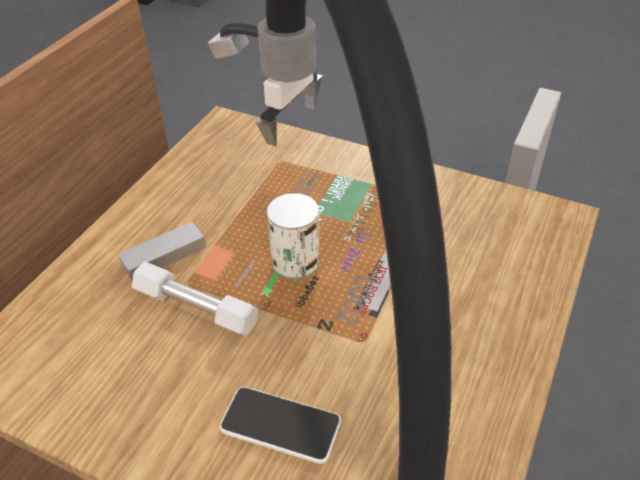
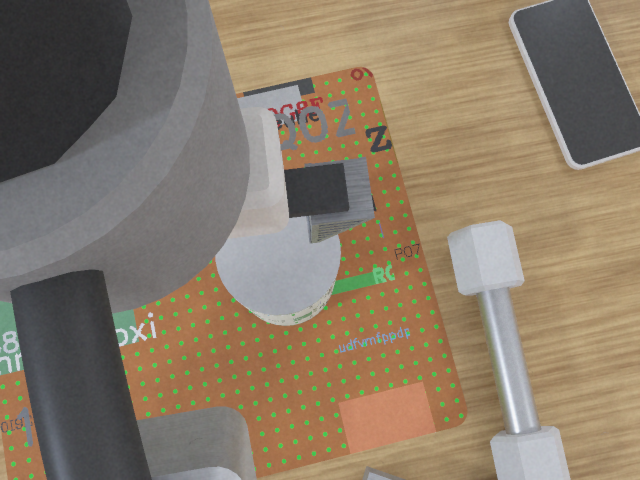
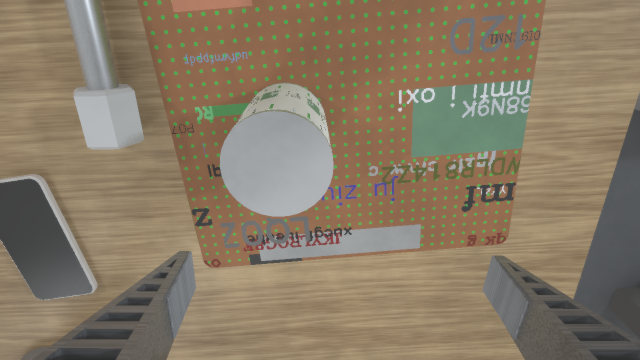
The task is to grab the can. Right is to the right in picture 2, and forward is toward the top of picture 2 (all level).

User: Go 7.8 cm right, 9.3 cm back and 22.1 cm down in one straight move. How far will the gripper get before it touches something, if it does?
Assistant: All the way
